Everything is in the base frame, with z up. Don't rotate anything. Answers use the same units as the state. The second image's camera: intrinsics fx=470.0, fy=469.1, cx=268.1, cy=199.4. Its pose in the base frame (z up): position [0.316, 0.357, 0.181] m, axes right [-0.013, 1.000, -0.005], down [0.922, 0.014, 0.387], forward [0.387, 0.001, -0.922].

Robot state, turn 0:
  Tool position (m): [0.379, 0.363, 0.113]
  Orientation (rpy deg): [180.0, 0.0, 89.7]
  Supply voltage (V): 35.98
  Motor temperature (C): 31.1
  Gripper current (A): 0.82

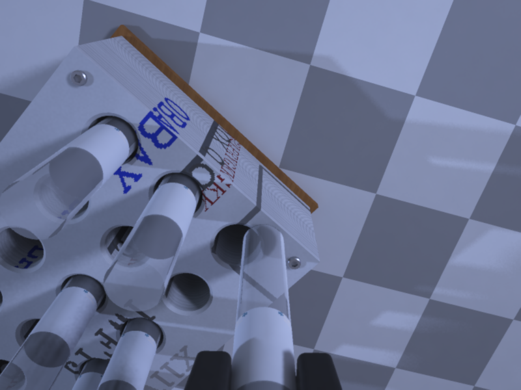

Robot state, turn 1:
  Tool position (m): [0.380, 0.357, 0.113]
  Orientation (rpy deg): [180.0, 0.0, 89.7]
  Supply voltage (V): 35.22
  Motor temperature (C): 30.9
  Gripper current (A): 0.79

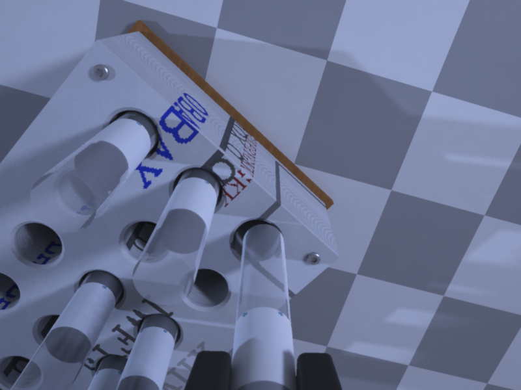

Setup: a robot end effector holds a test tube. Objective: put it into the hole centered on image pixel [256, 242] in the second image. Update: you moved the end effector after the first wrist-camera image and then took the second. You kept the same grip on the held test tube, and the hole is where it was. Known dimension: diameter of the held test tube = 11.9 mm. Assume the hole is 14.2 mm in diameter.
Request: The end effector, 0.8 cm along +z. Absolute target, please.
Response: [0.380, 0.357, 0.121]

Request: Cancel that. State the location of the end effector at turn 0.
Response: [0.379, 0.363, 0.113]

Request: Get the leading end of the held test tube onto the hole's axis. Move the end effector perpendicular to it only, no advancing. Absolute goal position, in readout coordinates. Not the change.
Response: [0.381, 0.355, 0.113]
